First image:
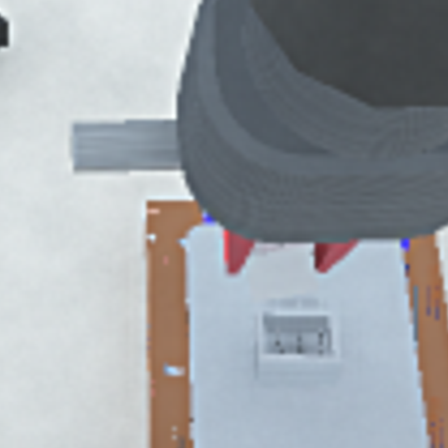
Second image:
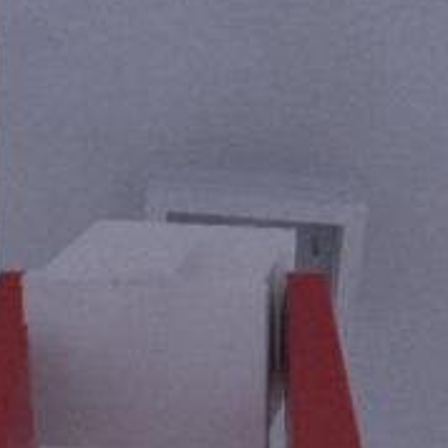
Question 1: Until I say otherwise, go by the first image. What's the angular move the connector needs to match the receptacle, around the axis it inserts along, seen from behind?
5 degrees clockwise
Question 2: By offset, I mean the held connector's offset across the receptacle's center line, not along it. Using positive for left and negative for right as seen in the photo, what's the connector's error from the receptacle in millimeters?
+6 mm
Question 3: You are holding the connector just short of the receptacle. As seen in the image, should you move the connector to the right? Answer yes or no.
Yes
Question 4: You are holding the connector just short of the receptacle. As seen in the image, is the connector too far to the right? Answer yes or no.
No
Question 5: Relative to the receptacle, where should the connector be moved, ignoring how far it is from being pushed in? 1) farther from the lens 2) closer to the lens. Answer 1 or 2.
2
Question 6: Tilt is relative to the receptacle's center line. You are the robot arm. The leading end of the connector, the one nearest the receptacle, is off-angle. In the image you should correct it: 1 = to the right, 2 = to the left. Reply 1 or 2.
2
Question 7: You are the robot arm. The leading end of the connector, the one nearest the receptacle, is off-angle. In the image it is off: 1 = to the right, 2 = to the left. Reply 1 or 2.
1
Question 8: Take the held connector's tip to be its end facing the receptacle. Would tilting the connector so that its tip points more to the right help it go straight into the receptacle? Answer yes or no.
no
